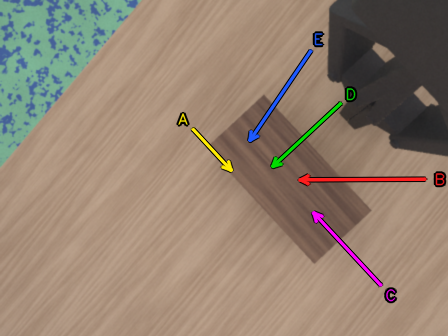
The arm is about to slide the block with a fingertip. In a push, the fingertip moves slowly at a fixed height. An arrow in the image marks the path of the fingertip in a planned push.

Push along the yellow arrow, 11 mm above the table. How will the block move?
It slides, and turns counterclockwise by about 10° (seen from above).
